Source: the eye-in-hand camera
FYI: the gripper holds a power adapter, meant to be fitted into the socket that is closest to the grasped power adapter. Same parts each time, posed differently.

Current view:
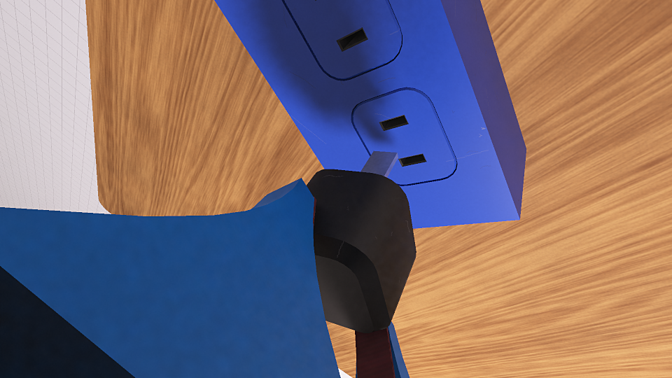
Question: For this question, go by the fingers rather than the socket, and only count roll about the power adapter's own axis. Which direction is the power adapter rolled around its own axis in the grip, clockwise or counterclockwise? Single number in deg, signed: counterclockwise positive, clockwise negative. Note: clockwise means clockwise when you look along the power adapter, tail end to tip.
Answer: -17
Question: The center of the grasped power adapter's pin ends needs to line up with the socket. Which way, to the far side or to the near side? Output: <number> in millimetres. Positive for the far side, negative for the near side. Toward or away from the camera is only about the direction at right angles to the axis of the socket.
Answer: -2.3
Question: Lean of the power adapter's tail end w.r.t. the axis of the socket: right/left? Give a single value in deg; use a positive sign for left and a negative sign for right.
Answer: 2
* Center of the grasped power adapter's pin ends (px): (390, 173)

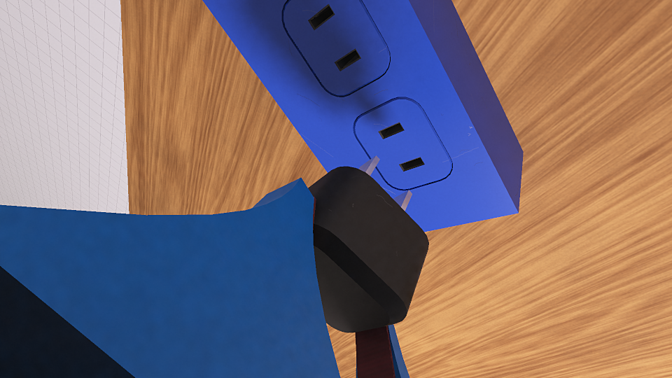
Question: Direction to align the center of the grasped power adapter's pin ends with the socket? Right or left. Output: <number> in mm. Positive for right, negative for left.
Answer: -0.4
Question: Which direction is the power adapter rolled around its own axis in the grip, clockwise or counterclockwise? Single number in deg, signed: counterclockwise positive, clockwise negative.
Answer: 19
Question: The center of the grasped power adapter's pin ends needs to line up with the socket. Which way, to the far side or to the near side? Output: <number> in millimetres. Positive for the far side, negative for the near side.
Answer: 1.6
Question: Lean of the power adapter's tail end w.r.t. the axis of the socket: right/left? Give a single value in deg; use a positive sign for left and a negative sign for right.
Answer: 1
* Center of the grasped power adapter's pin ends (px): (386, 179)

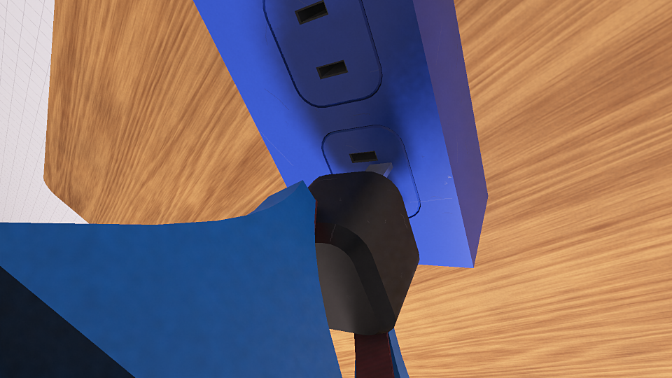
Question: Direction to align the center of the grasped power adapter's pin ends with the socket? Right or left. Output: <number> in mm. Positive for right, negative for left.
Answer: -5.3
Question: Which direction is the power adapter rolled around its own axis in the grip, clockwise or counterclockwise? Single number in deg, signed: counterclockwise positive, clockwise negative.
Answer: -7
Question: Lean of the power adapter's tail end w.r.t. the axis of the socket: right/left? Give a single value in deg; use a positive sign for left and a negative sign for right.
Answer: 2
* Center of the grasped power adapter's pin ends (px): (388, 185)
